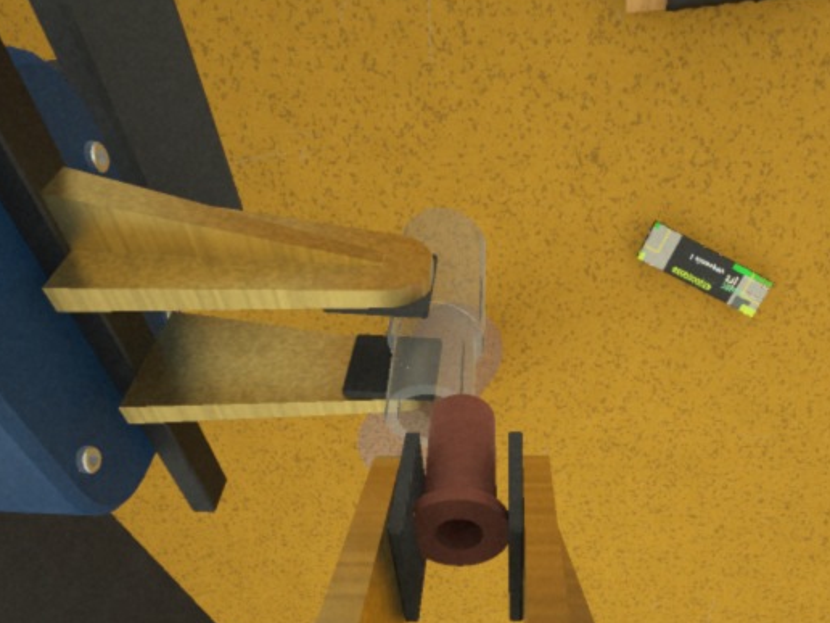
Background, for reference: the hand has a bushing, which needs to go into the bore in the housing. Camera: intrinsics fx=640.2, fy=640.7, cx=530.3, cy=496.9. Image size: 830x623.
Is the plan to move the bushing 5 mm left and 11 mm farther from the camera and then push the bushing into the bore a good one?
No. Tilt the bushing's rear end 7° farther from the camera, pivoting on its tip. Then make that move, and push it straight in.

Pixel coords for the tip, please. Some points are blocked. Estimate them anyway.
(462, 419)

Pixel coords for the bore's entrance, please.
(429, 417)

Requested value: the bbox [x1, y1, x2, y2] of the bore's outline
[397, 394, 461, 438]

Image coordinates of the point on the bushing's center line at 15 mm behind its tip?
(460, 495)

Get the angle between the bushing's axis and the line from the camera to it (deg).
40

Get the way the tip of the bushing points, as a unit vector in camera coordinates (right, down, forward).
[-0.05, -0.73, 0.68]

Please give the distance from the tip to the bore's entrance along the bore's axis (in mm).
10

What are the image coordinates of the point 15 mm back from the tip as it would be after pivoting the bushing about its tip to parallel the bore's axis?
(459, 503)

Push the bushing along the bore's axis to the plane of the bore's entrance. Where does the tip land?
(464, 372)

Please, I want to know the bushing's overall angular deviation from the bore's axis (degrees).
7
